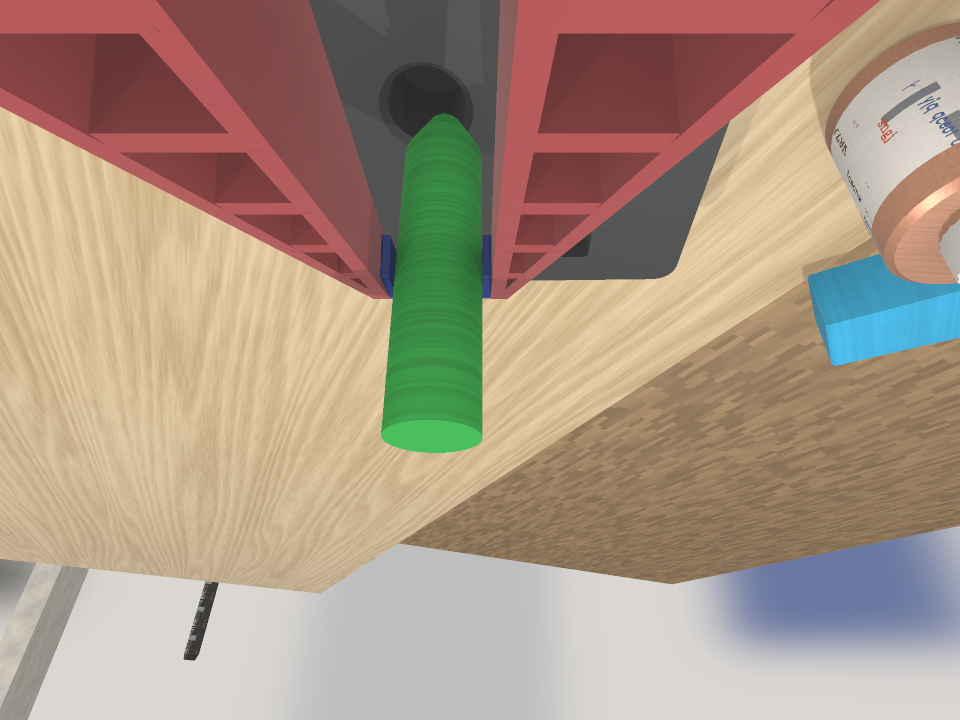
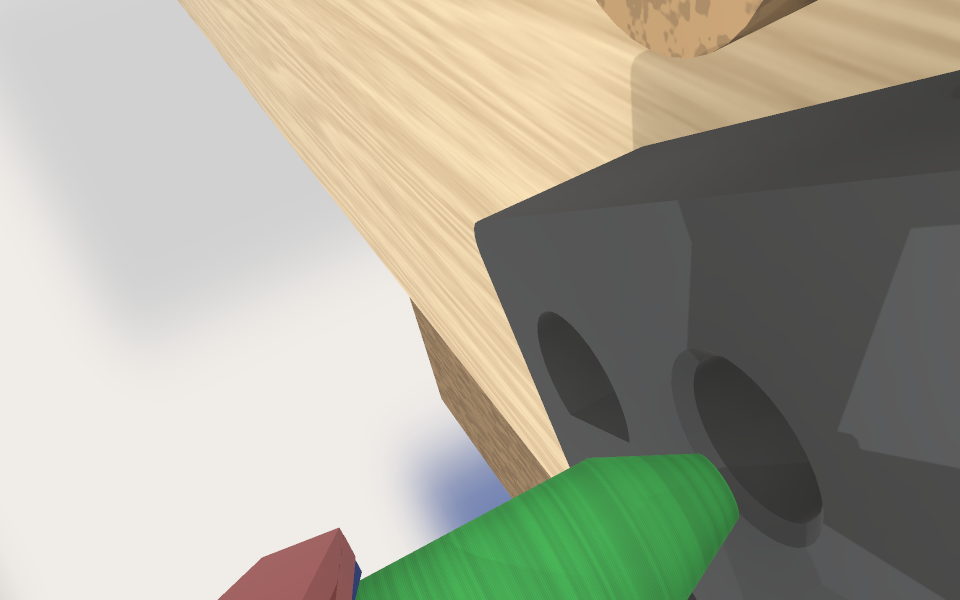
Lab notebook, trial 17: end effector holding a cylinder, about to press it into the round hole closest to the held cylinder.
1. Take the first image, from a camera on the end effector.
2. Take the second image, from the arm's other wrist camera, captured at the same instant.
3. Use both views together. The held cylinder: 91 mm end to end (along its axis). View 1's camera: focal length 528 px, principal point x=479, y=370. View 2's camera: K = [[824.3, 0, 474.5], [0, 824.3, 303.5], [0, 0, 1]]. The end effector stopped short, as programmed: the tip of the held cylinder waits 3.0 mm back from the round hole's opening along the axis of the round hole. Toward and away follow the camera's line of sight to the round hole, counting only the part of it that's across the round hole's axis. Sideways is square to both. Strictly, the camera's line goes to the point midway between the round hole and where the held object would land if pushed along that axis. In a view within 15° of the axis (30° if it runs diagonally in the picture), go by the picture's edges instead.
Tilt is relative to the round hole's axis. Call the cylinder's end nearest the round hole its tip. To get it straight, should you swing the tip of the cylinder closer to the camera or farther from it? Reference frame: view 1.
farther
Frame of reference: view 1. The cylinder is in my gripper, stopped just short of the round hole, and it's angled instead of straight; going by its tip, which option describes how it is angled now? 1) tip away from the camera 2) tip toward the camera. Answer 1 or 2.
2
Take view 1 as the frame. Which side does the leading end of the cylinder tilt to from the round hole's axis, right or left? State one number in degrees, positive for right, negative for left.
-3
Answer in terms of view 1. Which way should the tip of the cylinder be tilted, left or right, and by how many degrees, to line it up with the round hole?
Right, 3 degrees
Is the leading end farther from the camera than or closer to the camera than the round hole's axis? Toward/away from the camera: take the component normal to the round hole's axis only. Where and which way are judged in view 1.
farther
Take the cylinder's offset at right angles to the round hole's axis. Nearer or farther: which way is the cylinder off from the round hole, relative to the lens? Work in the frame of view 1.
Farther
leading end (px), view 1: x=445, y=127
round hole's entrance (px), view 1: x=426, y=109
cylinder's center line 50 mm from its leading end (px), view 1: x=438, y=273
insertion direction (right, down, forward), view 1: [0.04, -0.85, 0.53]
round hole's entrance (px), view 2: x=739, y=447
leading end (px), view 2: x=716, y=486
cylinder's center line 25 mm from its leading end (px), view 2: x=538, y=585
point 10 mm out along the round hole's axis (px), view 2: x=671, y=486
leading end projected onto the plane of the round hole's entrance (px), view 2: x=735, y=475
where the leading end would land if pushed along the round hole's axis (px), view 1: x=445, y=121
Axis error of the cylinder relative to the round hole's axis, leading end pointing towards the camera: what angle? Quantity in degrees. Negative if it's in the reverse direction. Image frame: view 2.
6
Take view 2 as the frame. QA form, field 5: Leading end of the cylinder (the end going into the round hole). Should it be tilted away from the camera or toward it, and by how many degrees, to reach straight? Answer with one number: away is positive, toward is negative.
6°
